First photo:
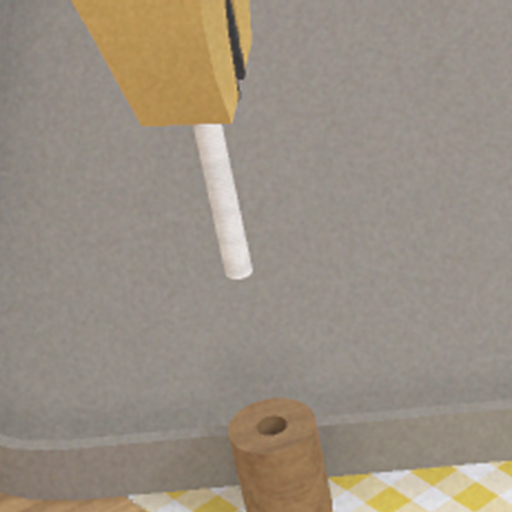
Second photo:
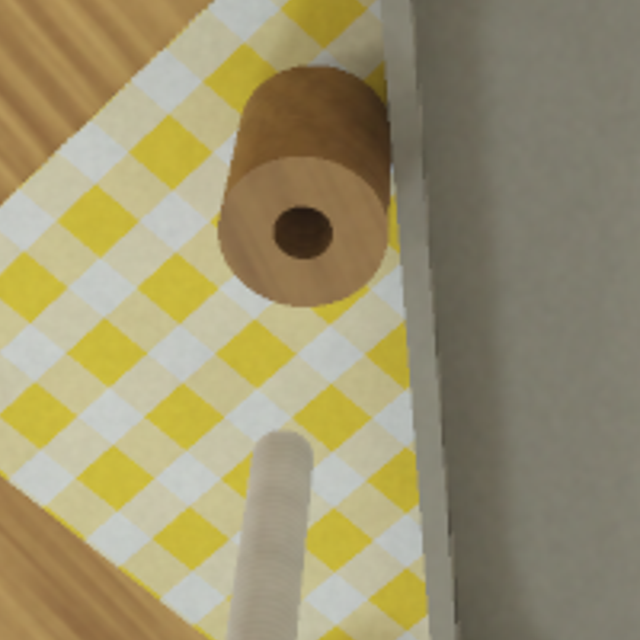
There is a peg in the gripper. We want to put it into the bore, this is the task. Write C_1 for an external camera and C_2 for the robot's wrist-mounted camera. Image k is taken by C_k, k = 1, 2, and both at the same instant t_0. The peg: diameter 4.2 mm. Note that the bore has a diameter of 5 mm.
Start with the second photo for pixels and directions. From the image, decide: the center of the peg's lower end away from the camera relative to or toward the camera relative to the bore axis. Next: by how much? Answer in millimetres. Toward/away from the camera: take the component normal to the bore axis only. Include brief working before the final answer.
The second photo: tip at (283, 455), bore at (303, 233)
The first photo: tip at (238, 271), bore at (271, 425)
Let g be the gap along the axis, d the offset away from the second photo's camera, and s the offset to the right in the second photo
s ≈ 0.6 mm
In the second photo it looks 14.9 mm out along the axis: 0.5 g + 0.87 d = 14.9
In the first photo it looks 24.0 mm out along the axis: 0.79 g - 0.22 d + 0.58 s = 24.0
Solving: g = 29.9 mm, d = -0.1 mm
Final answer: toward, 0.1 mm
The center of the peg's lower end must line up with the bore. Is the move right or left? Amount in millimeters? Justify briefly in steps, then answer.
Tip at (283, 455), bore at (303, 233)
Gap along the axis ≈ 30.0 mm
Pushed straight in, it lands at (310, 232)
Its miss has a component of 7.2 px right
Scale that way ≈ 12.07 px/mm
Offset = 7.2 / 12.07 = 0.6 mm
Final answer: left, 0.6 mm
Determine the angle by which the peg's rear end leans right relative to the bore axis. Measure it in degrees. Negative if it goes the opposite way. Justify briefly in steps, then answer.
Tip at (283, 455)
10 mm back along its center line: (271, 554)
If it were straight, that would be at (271, 554)
The difference has a component of 0.0 px right
At about 16.01 px/mm, that's 0.0 / 16.01 = 0.0 mm
Its rear end leans asin(0.0 / 10) = 0° that way
Final answer: 0
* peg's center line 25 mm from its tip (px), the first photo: (208, 132)
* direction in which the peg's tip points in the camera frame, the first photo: [0.05, 0.69, 0.73]
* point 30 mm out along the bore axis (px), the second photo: (274, 456)
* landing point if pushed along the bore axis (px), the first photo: (271, 423)
